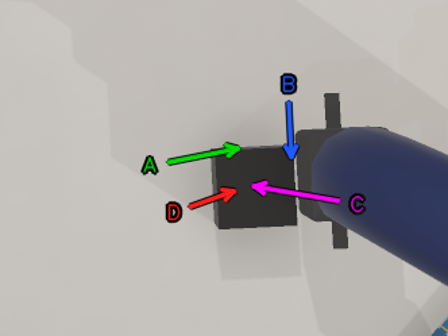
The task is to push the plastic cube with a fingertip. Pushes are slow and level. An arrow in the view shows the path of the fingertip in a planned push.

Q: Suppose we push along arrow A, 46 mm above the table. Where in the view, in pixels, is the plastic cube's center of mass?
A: (252, 185)

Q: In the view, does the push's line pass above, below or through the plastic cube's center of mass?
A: Above it

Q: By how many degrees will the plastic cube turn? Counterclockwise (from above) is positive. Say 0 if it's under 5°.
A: -25
